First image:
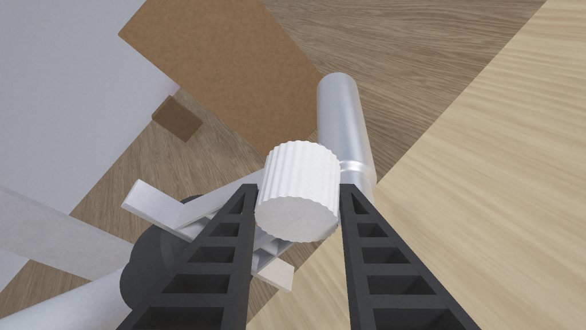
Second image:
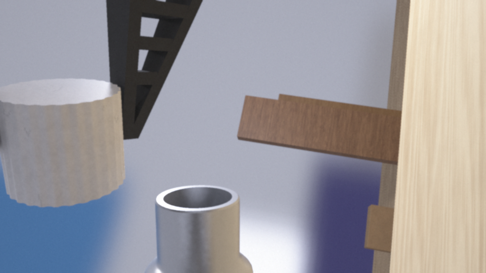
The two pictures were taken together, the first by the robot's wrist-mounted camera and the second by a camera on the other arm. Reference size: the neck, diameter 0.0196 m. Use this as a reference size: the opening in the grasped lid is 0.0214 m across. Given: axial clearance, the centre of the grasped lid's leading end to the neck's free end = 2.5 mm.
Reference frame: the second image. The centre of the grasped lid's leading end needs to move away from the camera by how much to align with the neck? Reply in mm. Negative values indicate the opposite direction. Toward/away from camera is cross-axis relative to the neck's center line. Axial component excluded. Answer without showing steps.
-14
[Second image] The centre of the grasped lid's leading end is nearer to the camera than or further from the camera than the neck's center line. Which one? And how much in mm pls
Further, 14 mm
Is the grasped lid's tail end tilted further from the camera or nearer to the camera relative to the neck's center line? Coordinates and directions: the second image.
Nearer
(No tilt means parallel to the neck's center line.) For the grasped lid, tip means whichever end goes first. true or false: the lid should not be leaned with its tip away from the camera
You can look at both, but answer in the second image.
true
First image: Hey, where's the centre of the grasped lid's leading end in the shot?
(302, 167)
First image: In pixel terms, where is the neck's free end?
(351, 212)
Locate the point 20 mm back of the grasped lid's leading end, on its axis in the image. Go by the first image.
(296, 214)
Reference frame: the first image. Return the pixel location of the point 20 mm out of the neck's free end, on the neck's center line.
(356, 254)
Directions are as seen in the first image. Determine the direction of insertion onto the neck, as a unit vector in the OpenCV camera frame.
[0.04, -0.64, 0.77]
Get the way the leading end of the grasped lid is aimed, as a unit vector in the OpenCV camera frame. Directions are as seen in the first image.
[0.12, -0.75, 0.65]
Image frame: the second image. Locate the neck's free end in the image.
(197, 196)
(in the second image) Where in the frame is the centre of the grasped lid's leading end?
(68, 180)
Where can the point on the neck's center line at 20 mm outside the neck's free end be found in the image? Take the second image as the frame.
(196, 111)
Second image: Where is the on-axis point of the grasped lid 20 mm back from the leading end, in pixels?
(60, 101)
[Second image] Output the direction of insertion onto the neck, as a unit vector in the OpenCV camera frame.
[0.00, 0.99, 0.16]
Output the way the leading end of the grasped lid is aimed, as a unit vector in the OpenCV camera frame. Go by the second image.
[-0.05, 0.94, 0.33]
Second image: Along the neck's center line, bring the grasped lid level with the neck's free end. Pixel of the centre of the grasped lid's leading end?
(69, 189)
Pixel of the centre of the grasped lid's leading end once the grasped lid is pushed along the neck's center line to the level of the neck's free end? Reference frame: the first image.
(303, 162)
